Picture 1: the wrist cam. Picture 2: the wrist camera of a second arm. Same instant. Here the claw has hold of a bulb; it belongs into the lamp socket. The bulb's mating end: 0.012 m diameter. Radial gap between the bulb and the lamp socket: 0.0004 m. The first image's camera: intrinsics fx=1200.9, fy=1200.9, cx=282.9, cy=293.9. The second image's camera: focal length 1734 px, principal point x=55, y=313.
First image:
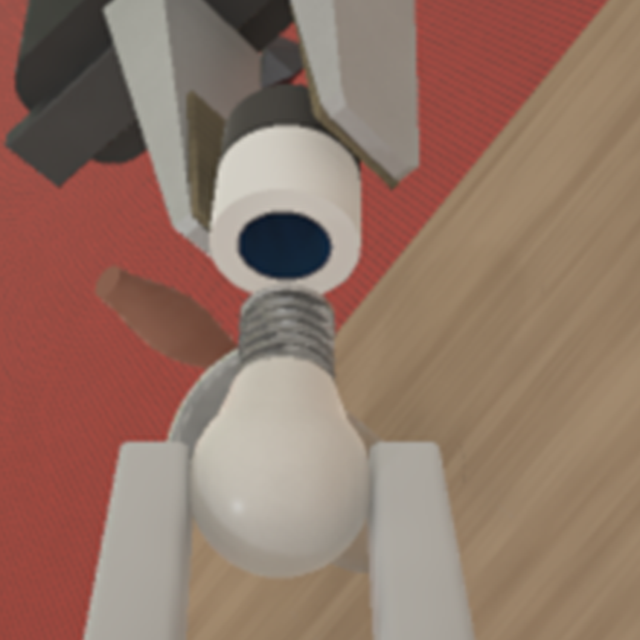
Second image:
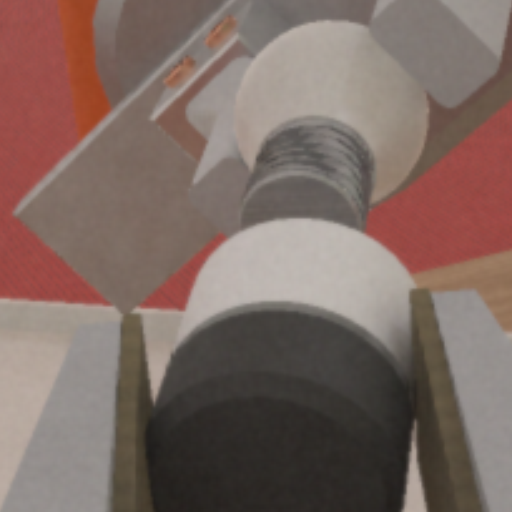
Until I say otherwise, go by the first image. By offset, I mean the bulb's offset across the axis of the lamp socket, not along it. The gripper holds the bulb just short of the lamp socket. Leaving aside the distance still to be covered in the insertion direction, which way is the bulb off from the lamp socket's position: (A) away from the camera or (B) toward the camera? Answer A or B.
B
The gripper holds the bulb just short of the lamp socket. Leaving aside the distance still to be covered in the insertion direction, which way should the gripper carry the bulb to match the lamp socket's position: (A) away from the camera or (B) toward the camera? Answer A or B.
A
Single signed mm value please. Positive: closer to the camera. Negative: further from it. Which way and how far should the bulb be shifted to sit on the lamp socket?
-2.2
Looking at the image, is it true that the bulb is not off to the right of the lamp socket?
No
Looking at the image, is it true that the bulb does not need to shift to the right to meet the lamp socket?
Yes
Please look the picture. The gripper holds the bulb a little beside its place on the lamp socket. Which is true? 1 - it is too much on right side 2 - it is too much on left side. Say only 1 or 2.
1
